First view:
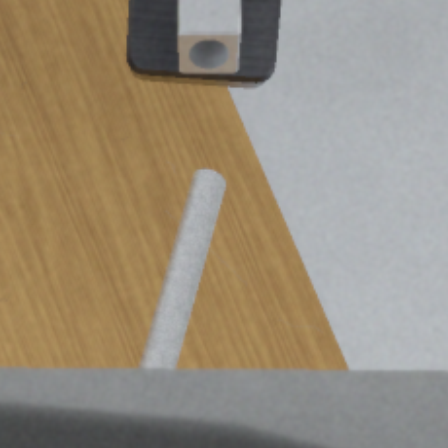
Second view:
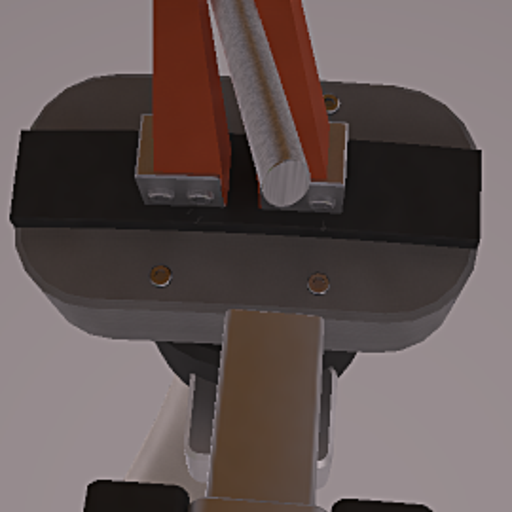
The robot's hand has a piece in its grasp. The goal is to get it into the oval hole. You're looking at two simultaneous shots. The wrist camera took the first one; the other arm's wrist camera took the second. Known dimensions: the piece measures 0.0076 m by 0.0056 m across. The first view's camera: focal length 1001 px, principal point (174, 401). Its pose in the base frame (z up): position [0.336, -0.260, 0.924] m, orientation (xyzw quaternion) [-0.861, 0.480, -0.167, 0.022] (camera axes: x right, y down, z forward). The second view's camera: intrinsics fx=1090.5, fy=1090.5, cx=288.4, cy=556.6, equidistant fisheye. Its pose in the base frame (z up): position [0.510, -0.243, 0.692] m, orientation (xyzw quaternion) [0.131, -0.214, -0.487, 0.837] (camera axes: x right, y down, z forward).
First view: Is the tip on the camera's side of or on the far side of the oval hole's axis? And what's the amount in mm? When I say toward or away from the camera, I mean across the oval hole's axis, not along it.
3.8 mm to the far side

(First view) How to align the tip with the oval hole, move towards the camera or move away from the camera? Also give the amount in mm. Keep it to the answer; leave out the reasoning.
3.8 mm towards
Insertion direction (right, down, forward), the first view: [0.00, -0.98, 0.22]

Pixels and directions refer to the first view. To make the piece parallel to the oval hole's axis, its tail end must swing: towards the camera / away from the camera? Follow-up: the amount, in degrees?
1 degree away

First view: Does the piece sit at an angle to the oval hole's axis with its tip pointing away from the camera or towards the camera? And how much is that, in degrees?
1 degree away
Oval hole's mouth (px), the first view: (209, 54)
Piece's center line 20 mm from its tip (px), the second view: (254, 77)
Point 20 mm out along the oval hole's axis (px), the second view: (283, 210)

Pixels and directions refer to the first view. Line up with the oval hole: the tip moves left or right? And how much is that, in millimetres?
0.0 mm
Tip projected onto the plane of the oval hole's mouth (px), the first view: (209, 67)
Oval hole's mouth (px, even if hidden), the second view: (272, 345)
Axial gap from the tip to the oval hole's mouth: 20.5 mm
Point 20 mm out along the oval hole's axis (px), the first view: (209, 166)
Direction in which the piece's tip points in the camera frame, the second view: [0.20, 0.88, -0.42]
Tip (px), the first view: (209, 179)
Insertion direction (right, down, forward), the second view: [-0.06, 0.90, -0.44]
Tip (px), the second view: (286, 184)
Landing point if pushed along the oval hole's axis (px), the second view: (275, 322)
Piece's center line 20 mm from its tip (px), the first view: (178, 291)
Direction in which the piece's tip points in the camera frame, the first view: [0.26, -0.94, 0.21]

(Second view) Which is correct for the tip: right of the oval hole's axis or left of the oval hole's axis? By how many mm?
0.1 mm right
